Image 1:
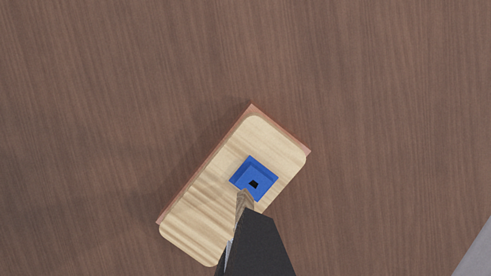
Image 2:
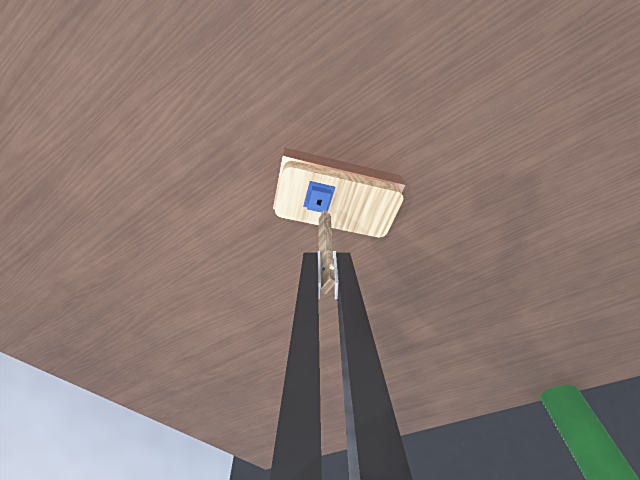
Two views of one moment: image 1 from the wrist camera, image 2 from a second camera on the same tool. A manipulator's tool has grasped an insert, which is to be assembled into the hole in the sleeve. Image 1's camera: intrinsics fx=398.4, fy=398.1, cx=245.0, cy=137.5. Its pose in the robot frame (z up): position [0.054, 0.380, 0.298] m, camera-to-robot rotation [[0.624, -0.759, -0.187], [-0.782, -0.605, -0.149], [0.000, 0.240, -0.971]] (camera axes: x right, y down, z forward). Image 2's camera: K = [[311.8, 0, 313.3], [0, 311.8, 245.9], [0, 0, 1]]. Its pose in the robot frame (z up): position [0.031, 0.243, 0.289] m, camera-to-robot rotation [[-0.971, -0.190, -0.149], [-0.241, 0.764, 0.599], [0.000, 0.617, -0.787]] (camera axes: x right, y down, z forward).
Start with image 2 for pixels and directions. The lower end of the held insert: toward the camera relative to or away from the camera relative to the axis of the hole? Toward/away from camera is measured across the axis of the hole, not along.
Away
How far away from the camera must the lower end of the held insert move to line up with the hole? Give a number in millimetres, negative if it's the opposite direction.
-3
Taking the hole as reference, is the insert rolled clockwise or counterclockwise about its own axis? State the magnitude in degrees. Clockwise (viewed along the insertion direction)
Unclear from this view: probably between 30° clockwise and 1° clockwise. I'd look again from closer, or from another side.
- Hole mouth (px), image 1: (253, 184)
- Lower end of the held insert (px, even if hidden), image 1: (245, 192)
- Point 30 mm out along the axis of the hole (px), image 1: (255, 210)
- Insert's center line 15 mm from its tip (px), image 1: (245, 205)
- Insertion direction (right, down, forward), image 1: [0.00, -0.24, 0.97]
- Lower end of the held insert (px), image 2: (324, 212)
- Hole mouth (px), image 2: (319, 202)
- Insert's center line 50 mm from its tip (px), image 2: (326, 268)
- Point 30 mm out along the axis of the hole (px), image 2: (319, 230)
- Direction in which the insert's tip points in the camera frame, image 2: [0.00, -0.62, 0.78]
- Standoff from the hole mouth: 6 mm
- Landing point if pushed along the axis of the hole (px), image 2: (323, 206)
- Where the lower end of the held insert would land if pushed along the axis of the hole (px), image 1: (245, 187)
